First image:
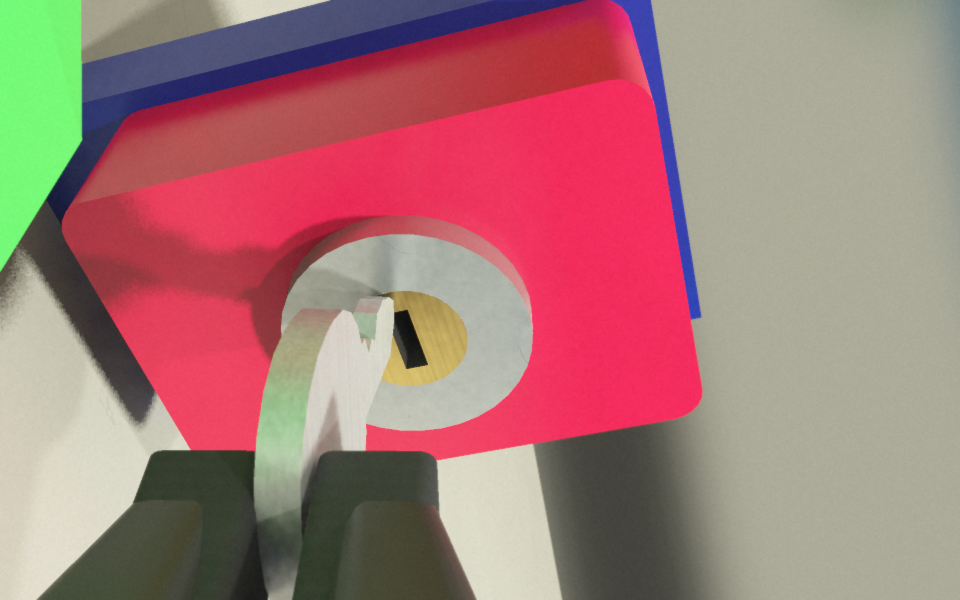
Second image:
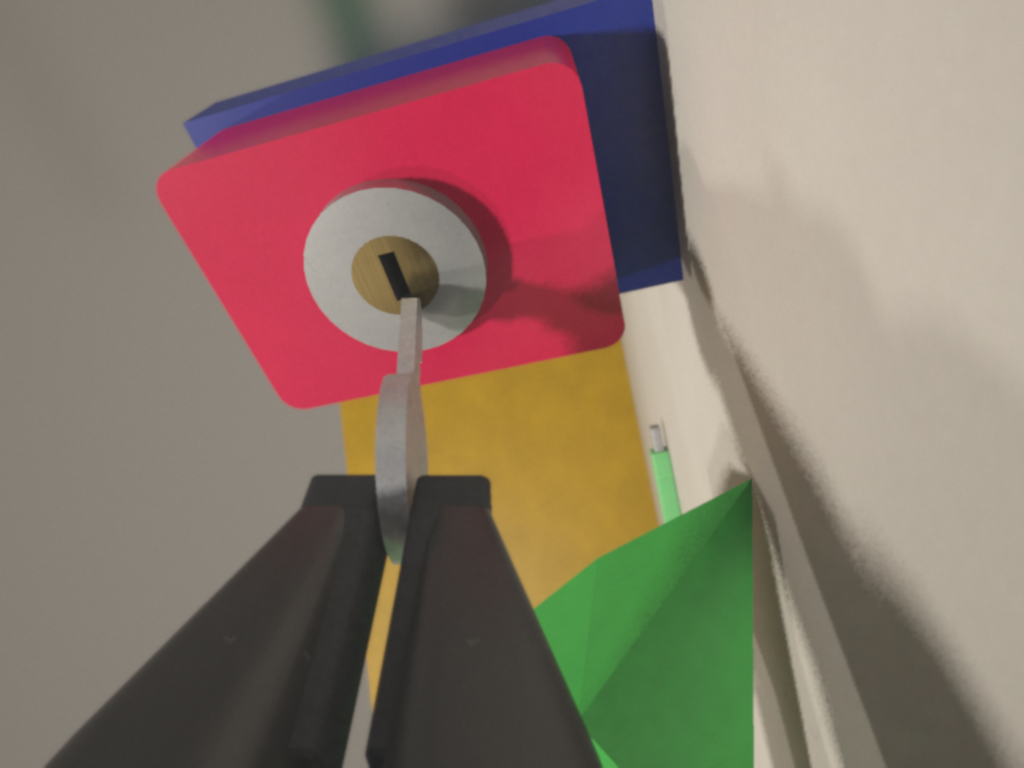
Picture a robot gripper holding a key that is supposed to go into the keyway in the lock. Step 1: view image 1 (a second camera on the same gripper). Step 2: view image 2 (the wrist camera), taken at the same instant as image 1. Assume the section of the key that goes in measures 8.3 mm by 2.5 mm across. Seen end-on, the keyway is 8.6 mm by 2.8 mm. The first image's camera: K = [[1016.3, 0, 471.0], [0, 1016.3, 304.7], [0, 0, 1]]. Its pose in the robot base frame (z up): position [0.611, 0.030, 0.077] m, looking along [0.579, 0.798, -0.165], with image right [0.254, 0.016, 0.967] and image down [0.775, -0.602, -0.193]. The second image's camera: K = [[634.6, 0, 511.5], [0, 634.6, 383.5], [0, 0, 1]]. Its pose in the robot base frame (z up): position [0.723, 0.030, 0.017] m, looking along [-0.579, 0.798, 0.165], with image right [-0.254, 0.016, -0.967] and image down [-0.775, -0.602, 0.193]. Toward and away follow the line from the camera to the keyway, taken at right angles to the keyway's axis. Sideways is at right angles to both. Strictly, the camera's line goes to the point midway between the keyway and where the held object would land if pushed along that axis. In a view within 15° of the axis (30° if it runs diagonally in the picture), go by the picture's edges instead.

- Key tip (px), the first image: (383, 310)
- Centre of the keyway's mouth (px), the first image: (407, 339)
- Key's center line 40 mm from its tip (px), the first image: (293, 511)
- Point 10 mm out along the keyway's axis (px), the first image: (400, 397)
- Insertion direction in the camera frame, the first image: [0.02, -0.60, 0.80]
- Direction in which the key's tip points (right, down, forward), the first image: [0.10, -0.39, 0.92]
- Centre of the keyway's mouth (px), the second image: (395, 276)
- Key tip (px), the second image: (413, 304)
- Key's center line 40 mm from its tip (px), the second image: (402, 523)
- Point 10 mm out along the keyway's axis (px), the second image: (384, 307)
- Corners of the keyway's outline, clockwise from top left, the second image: (377, 255), (393, 251), (412, 297), (396, 301)
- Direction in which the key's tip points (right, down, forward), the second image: [-0.06, -0.78, 0.63]
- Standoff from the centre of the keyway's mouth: 0.5 mm
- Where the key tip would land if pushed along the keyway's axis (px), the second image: (413, 302)
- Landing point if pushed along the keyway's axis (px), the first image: (383, 307)
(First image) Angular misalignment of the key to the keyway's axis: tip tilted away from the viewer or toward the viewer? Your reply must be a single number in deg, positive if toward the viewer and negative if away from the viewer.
-13
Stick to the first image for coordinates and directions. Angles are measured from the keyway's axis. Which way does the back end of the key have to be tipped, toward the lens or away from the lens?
Away from the lens
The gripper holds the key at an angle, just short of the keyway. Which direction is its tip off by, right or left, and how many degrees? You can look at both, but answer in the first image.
Right, 7 degrees
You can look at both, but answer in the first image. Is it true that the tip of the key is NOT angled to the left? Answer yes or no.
yes
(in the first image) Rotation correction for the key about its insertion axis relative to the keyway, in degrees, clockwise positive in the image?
-14
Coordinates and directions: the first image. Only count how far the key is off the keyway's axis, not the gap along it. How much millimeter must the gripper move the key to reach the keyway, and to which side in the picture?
3.2 mm to the right
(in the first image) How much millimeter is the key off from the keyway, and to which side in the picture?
3.2 mm to the left
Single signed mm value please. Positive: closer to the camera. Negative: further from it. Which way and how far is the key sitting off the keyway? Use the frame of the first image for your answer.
4.4
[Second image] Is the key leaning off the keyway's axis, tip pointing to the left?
Yes
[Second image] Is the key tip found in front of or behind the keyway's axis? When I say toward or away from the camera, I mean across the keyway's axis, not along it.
Behind
